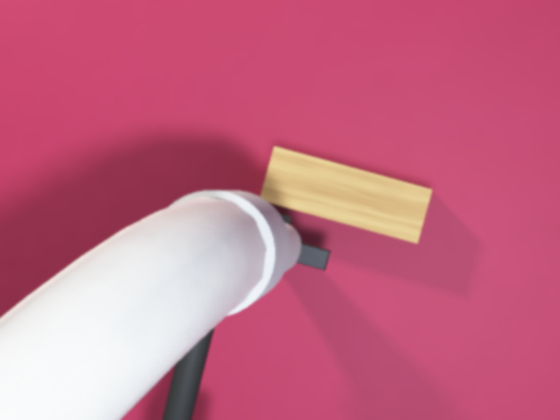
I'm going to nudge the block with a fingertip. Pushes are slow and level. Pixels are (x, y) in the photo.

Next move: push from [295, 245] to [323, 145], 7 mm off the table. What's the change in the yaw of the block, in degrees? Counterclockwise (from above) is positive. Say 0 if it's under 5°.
-47
